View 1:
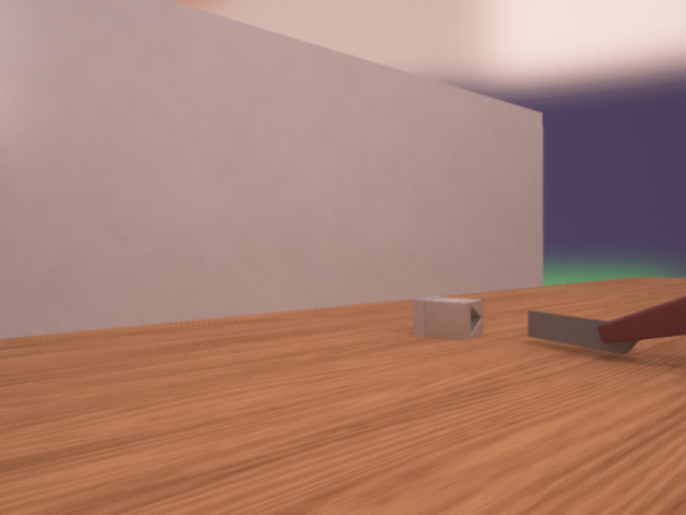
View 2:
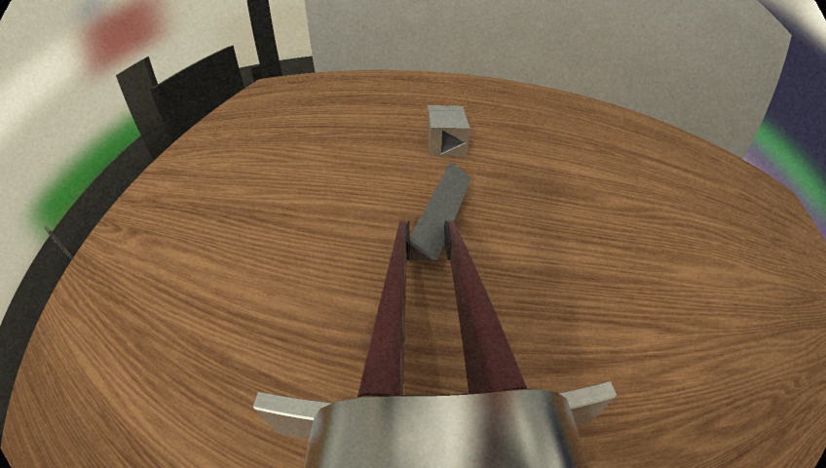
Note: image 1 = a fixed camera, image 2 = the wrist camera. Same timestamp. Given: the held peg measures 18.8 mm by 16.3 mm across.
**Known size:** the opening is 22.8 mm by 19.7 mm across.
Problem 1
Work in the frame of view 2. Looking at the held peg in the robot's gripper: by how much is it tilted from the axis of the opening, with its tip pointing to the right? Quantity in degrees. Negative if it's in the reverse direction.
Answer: 22

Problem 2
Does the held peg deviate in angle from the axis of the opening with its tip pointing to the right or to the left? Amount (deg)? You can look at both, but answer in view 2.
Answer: right, 22°
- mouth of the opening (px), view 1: (474, 319)
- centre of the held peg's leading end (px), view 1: (531, 322)
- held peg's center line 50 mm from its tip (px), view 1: (593, 332)
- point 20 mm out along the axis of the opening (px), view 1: (499, 321)
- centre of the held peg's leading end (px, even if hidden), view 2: (457, 173)
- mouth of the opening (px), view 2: (449, 142)
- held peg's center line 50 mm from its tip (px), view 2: (434, 220)
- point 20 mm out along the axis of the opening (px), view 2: (452, 155)
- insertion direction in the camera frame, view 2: [0.00, -0.74, 0.67]
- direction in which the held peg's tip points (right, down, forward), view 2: [0.37, -0.70, 0.60]
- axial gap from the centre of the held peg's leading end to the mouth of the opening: 44.1 mm
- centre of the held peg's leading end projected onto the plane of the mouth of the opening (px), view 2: (450, 142)
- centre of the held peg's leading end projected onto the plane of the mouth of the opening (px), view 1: (475, 318)
